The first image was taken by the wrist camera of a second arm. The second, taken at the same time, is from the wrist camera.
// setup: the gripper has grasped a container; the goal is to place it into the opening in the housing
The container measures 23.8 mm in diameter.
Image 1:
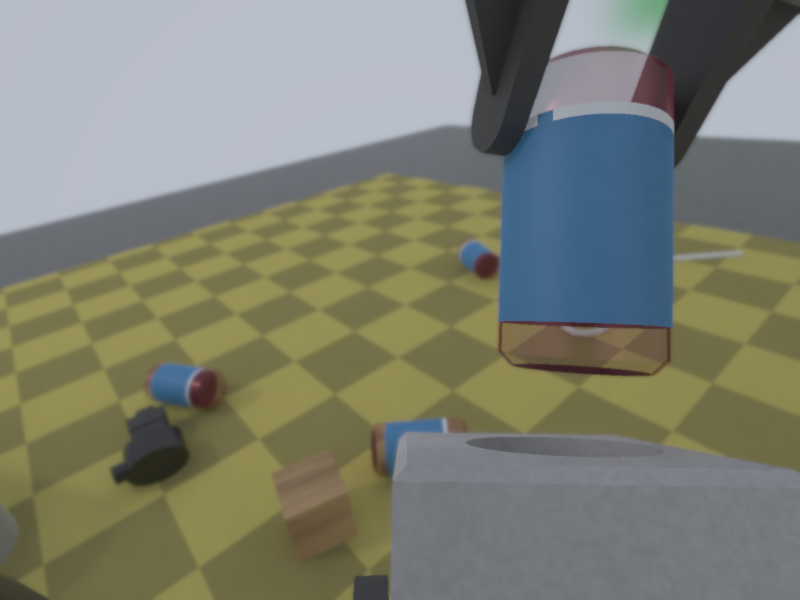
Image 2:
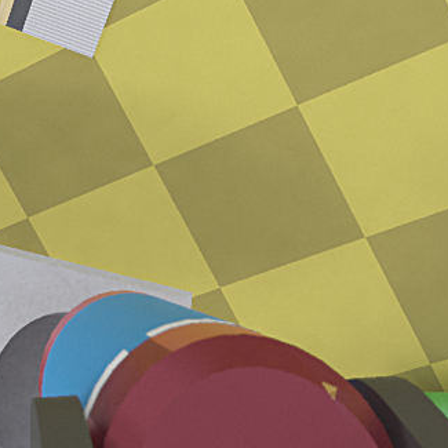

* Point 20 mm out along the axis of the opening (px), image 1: (551, 299)
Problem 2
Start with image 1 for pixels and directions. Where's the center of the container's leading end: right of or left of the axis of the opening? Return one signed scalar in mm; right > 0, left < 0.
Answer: 3.3
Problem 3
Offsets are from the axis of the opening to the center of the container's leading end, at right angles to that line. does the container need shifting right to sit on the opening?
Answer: no
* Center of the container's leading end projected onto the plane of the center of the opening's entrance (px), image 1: (583, 442)
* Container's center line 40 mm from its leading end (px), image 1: (584, 108)
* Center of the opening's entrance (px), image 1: (558, 445)
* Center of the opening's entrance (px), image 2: (71, 403)
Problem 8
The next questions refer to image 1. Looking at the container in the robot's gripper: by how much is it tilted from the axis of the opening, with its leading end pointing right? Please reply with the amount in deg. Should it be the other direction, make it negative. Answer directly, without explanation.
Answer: -4.4
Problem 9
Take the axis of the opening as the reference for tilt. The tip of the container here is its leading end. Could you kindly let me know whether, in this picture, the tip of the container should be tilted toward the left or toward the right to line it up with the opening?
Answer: The tip should be tilted toward the right.
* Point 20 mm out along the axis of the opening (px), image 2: (95, 419)
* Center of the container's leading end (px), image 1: (579, 369)
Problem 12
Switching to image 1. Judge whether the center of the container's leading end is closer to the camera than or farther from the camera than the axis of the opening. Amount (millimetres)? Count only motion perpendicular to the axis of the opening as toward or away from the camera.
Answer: Farther, 5.9 mm
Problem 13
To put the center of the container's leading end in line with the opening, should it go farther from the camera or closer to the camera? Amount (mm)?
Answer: Closer, 5.9 mm
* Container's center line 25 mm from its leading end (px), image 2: (183, 440)
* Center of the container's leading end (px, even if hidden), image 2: (124, 382)
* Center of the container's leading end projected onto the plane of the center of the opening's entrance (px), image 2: (108, 378)
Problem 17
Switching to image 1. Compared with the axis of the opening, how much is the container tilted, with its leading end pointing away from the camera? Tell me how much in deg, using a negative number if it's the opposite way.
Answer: 6.7
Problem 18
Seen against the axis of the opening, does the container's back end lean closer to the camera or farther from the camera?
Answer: Closer
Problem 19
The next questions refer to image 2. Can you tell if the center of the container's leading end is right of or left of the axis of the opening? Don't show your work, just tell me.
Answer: Right
